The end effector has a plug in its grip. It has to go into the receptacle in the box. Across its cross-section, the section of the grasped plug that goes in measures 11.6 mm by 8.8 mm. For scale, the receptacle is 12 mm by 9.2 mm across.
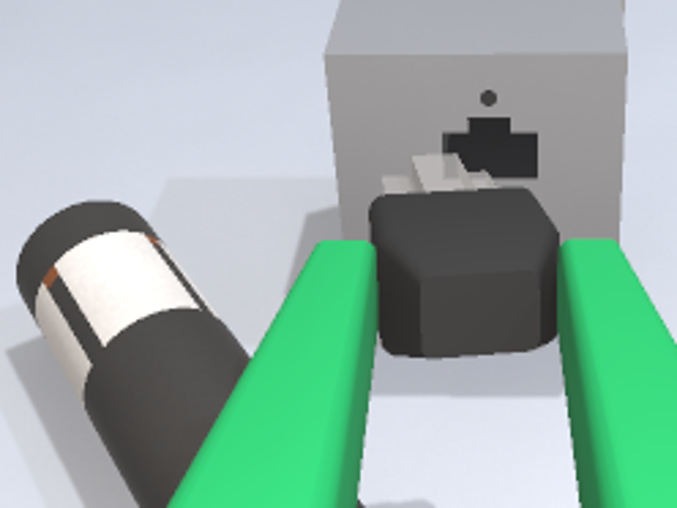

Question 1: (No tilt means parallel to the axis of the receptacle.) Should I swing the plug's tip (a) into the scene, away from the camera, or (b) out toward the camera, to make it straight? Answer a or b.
b
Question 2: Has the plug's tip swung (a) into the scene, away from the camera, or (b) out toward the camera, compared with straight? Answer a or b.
a
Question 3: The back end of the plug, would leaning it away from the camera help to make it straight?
Yes
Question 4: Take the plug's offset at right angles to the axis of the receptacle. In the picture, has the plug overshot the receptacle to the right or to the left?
It has overshot to the left.
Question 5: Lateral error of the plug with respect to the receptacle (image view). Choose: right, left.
Left
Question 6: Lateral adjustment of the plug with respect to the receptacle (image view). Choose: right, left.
Right
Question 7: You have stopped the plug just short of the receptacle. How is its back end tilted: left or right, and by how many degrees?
Right, 9.5°
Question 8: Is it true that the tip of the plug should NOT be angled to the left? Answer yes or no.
yes
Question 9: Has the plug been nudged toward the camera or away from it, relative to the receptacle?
Toward it
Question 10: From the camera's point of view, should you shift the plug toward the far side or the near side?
The far side
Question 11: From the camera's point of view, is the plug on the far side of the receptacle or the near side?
The near side
